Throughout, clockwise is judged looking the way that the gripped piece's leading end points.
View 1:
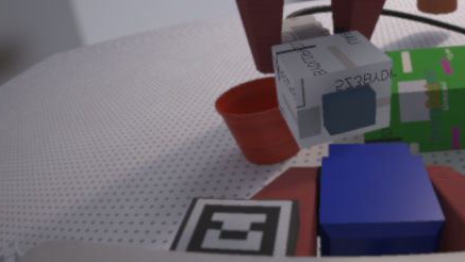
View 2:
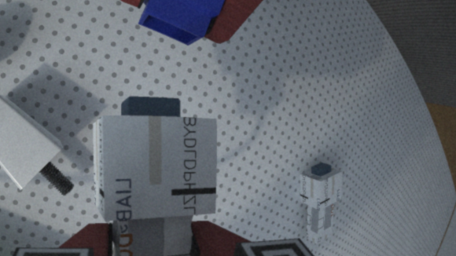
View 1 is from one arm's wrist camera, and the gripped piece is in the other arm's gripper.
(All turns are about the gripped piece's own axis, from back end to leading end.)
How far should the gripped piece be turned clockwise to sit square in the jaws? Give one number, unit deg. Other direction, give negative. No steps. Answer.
-10
